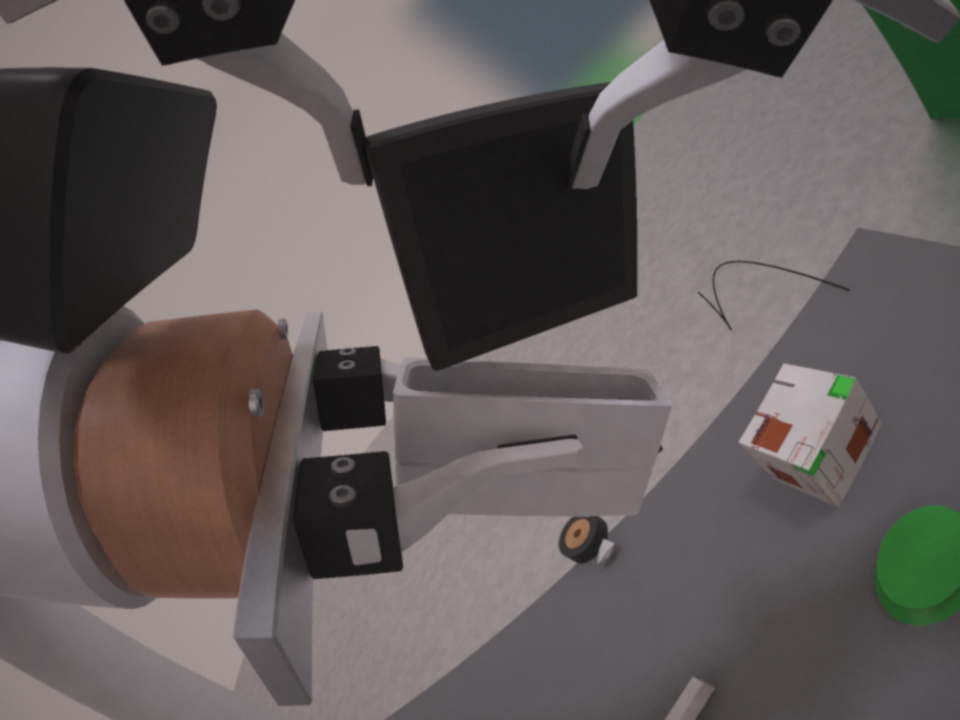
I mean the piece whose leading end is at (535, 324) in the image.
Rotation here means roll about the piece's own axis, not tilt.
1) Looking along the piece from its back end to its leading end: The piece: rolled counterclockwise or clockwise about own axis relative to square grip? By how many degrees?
20° counterclockwise
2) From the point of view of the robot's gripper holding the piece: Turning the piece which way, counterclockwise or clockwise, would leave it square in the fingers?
clockwise
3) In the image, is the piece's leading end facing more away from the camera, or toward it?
away
